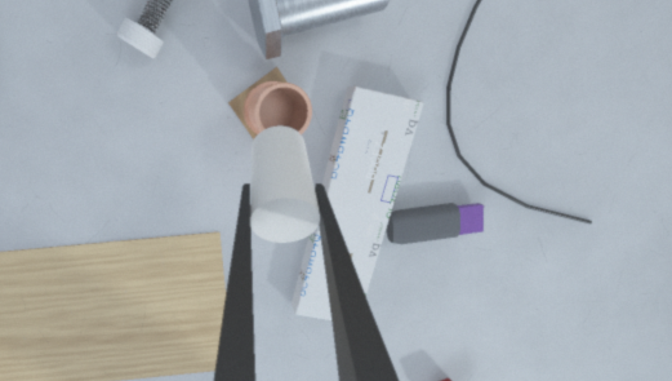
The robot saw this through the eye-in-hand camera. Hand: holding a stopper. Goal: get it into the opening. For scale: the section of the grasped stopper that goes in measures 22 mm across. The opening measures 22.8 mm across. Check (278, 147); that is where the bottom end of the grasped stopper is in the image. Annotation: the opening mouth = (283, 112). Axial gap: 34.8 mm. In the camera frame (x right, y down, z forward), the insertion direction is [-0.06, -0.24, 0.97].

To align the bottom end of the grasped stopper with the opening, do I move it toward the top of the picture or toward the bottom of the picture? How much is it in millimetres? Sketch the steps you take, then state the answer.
Tip at (278, 147), opening at (283, 112)
Gap along the axis ≈ 34.8 mm
Pushed straight in, it lands at (267, 139)
Its miss has a component of 26.8 px toward the bottom of the picture
Scale that way ≈ 2.18 px/mm
Offset = 26.8 / 2.18 = 12.3 mm
Final answer: 12.3 mm up
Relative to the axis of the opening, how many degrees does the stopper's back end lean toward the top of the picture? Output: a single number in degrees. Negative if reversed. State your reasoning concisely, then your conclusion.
Tip at (278, 147)
30 mm back along its center line: (283, 204)
If it were straight, that would be at (291, 157)
The difference has a component of 49.9 px toward the bottom of the picture
At about 2.94 px/mm, that's 49.9 / 2.94 = 17.0 mm
Its back end leans asin(17.0 / 30) = 35° that way, so its tip points toward the top of the picture
Final answer: -35
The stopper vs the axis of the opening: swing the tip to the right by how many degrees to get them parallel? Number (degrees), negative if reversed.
-3
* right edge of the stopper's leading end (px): (304, 148)
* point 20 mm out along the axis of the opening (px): (291, 113)
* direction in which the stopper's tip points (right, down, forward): [0.00, -0.75, 0.66]
